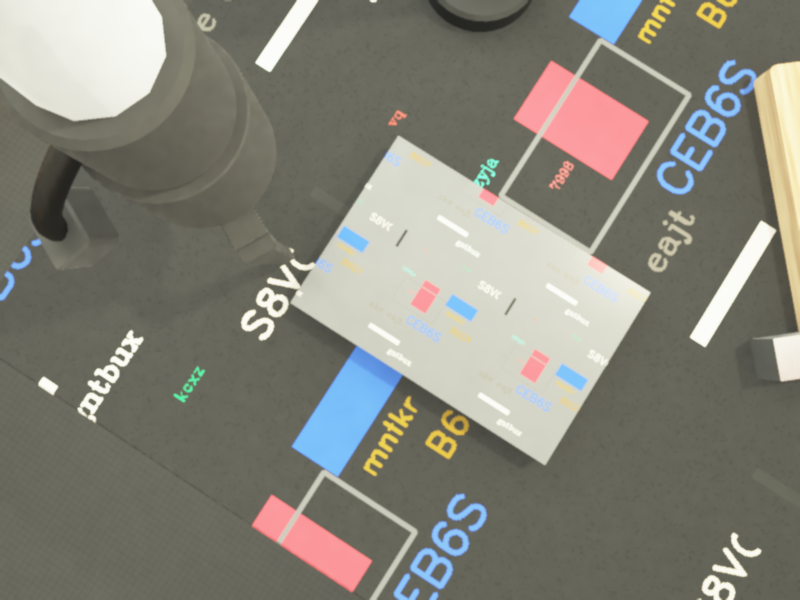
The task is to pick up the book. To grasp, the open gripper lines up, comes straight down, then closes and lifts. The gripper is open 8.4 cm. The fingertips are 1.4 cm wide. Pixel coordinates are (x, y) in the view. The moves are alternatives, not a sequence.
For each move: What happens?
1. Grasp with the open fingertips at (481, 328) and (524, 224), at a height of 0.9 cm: A finger hits the book on the way in.
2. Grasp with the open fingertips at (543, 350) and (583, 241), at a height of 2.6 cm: The fingers miss it, and close on air.
